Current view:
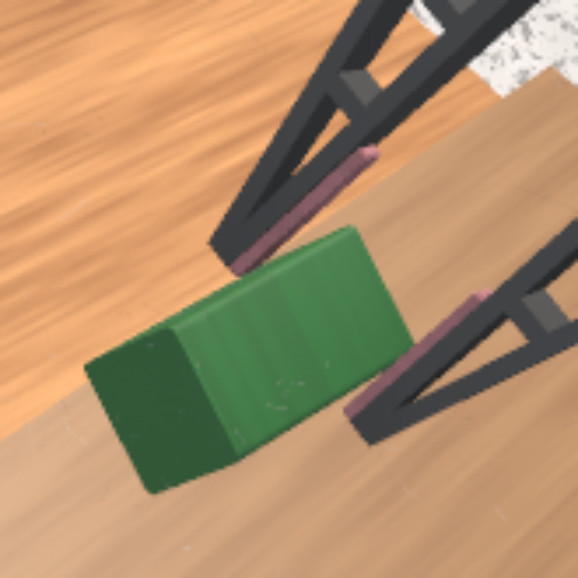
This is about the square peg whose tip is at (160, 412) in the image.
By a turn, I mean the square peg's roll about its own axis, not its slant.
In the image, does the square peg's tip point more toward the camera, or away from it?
Toward
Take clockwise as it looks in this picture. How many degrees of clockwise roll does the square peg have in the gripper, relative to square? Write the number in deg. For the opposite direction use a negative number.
17
